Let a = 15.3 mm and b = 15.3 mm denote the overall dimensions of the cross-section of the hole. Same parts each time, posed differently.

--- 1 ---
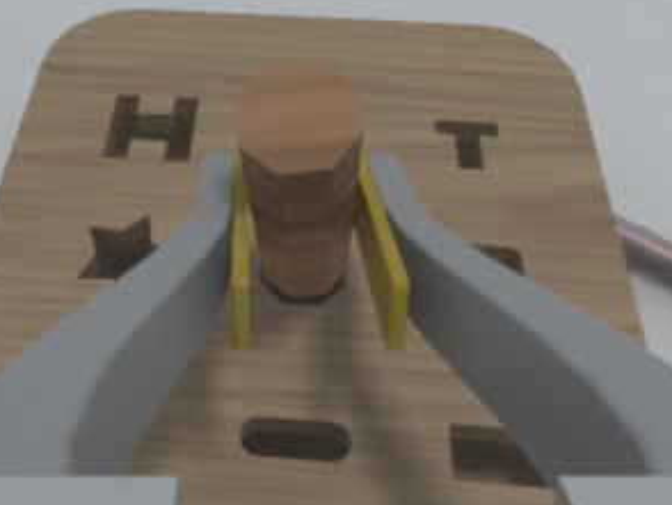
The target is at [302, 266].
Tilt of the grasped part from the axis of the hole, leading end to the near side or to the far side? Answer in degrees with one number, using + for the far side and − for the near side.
15

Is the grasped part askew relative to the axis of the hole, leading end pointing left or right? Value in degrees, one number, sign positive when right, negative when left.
2

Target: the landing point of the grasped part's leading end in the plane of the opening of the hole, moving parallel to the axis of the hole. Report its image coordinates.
[302, 265]

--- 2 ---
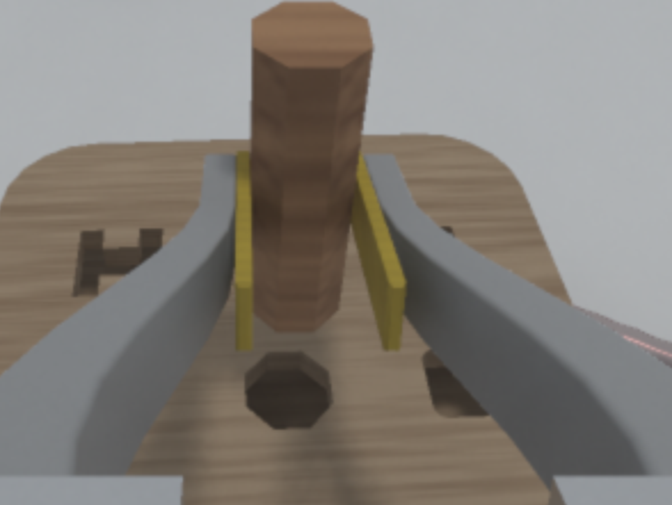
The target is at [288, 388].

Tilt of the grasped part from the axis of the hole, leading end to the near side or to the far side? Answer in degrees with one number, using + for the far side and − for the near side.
0

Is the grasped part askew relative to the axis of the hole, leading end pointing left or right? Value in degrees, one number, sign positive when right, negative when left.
0

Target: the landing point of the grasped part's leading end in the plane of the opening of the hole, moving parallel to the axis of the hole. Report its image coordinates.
[288, 363]

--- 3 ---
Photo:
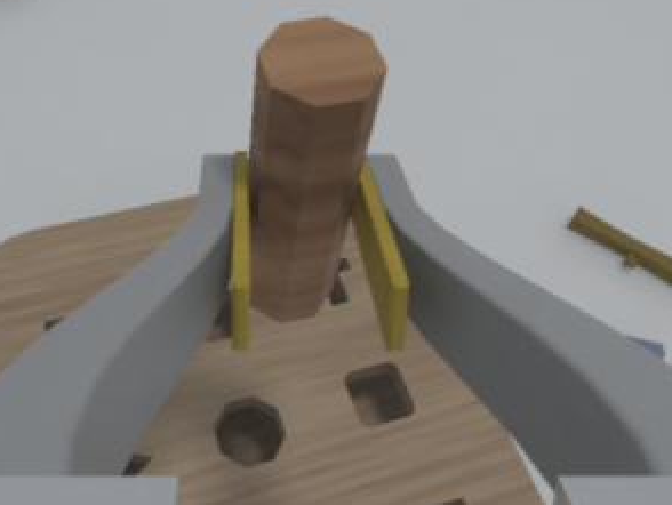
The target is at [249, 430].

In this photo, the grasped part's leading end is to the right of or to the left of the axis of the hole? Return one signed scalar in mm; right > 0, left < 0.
3

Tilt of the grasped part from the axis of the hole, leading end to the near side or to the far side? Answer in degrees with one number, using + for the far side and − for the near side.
0

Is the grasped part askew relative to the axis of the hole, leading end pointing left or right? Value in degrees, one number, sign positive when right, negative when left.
0

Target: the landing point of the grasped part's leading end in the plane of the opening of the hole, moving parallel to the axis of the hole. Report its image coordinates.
[263, 422]

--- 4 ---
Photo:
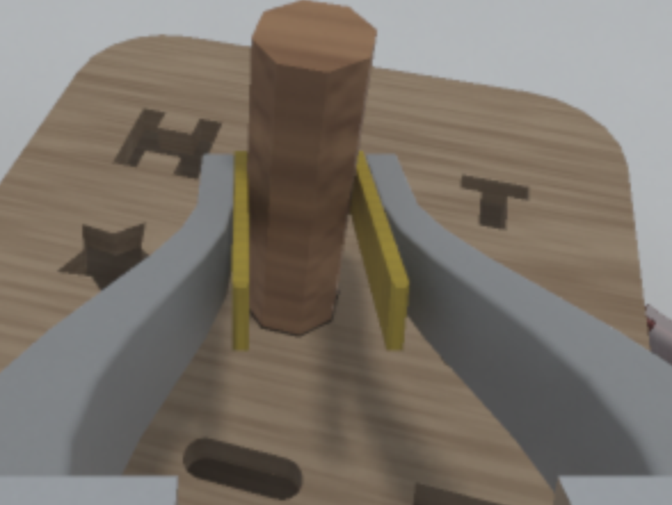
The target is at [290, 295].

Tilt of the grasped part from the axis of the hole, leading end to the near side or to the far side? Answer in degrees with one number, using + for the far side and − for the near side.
0

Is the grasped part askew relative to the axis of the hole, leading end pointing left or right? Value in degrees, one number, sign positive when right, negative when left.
-1

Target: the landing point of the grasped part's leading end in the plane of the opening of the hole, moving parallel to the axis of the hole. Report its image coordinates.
[290, 296]

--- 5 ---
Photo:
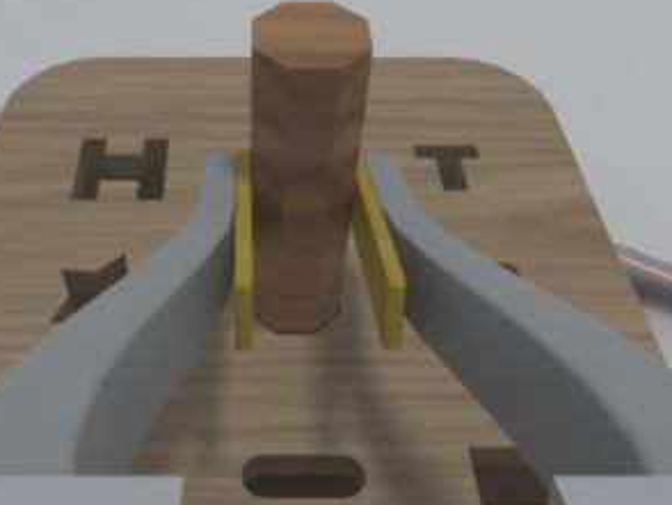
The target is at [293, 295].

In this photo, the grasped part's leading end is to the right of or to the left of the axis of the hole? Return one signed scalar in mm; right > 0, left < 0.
0

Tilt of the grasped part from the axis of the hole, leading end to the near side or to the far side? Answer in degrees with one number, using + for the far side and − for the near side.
0

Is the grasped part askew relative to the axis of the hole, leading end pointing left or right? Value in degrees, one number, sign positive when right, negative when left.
0

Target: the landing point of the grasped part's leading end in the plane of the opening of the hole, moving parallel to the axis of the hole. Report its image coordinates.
[293, 295]

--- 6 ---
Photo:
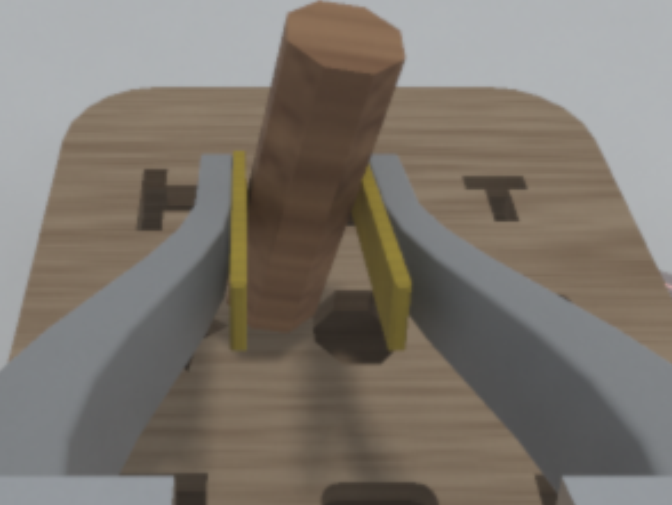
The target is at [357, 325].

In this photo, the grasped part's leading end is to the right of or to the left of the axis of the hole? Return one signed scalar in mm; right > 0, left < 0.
-15

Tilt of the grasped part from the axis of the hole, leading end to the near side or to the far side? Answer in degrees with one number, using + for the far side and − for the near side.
-1

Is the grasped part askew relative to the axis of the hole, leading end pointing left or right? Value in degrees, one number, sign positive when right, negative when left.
-9

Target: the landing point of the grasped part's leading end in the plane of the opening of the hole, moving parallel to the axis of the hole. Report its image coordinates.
[269, 326]
